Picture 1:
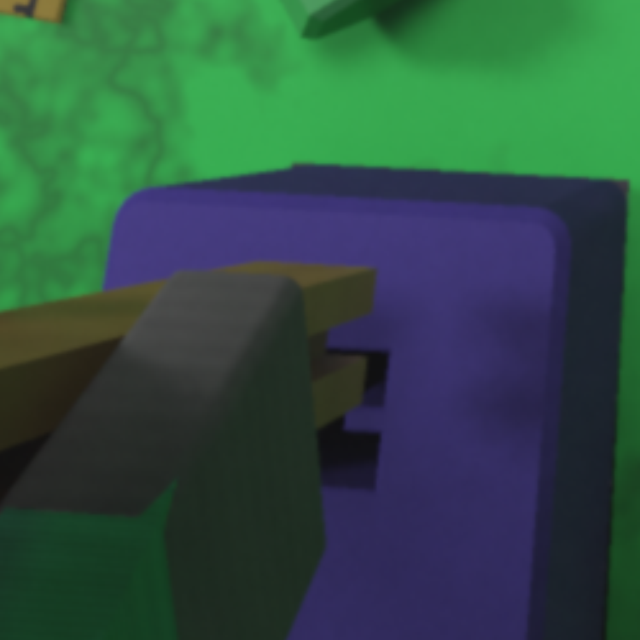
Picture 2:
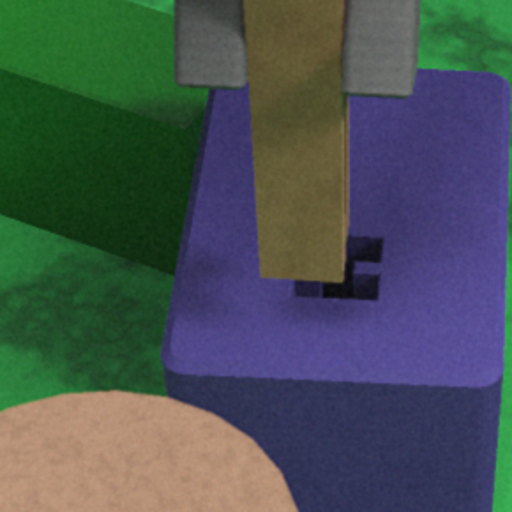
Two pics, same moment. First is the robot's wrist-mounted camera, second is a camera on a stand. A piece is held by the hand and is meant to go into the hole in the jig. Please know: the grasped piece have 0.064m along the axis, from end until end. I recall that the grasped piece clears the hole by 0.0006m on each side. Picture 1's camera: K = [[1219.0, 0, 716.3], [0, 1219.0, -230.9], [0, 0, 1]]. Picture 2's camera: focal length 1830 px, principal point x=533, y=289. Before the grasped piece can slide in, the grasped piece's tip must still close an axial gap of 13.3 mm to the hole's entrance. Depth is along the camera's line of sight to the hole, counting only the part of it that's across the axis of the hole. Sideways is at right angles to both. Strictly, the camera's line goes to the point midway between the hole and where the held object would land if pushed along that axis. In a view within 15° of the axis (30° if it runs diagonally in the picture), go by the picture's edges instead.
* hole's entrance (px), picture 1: x=320, y=417
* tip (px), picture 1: x=309, y=330
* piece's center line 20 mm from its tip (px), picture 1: x=185, y=375
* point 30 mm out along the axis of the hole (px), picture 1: x=146, y=537
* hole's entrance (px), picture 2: x=337, y=265
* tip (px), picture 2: x=305, y=248
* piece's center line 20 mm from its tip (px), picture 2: x=301, y=134
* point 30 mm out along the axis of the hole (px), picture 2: x=332, y=94
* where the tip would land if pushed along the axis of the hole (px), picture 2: x=308, y=319
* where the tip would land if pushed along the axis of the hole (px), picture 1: x=365, y=303
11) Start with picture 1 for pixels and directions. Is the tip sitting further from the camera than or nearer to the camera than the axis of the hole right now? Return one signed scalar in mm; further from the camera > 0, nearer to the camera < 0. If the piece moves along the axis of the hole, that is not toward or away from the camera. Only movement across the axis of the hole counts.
-7.4
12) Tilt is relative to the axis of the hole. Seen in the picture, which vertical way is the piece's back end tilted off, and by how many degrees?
Up, 2.5°
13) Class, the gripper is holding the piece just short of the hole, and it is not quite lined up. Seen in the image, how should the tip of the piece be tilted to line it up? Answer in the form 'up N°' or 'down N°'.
up 2.5°
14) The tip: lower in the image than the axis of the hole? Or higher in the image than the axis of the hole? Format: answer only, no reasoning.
higher
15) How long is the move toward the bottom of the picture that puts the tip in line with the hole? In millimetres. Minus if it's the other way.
6.4
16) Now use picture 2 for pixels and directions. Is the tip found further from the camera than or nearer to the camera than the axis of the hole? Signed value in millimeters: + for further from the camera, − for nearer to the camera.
-8.9
